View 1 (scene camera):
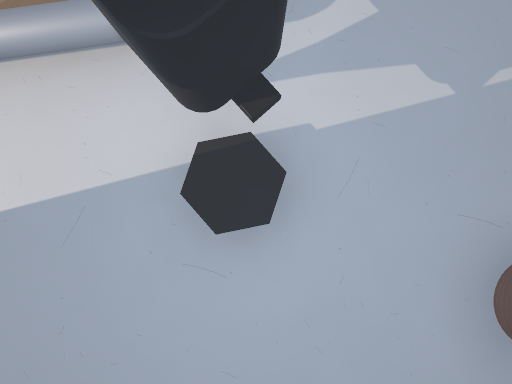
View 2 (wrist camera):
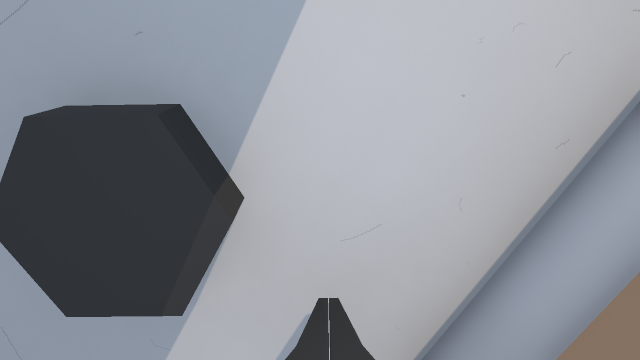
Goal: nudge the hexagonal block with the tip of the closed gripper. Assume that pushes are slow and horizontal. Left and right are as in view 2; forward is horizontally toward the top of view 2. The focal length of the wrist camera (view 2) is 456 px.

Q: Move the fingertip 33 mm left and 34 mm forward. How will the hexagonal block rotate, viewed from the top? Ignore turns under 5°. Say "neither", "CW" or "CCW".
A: CCW

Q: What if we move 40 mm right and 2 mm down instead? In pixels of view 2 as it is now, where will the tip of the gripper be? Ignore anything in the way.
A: (463, 300)

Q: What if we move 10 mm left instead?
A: (293, 303)
